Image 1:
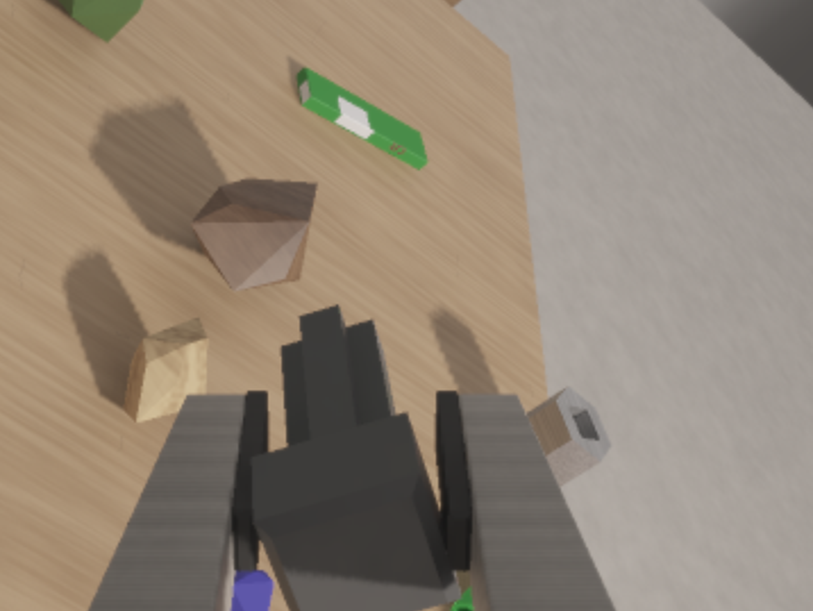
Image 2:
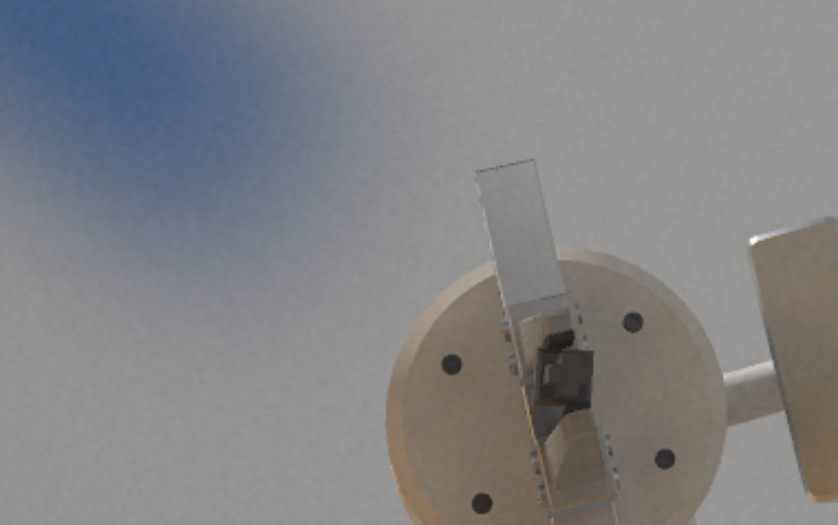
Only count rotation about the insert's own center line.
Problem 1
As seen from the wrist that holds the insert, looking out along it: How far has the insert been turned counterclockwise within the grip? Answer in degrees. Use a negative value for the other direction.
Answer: 16
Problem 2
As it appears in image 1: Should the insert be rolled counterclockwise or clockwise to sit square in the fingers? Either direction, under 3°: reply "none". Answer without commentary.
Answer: clockwise
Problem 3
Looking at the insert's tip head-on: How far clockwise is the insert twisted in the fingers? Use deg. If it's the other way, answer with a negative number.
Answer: 16
